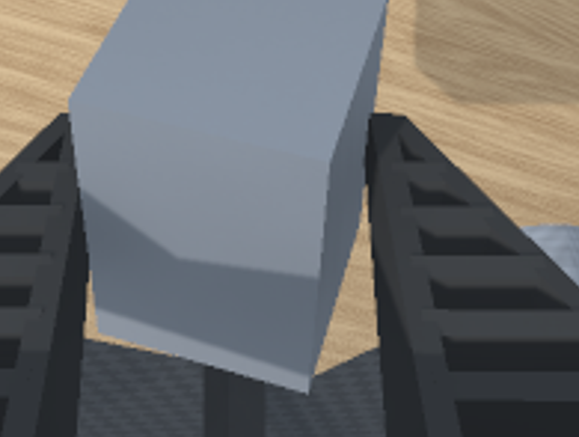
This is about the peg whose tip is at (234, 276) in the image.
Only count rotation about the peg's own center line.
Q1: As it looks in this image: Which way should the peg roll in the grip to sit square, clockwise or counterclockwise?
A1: Counterclockwise

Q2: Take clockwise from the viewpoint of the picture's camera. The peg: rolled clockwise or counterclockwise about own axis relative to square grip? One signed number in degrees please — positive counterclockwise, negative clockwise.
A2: -17.8

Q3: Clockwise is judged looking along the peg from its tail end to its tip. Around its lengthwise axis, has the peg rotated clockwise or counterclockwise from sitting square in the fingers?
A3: Clockwise

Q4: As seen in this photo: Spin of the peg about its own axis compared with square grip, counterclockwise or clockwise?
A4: Clockwise
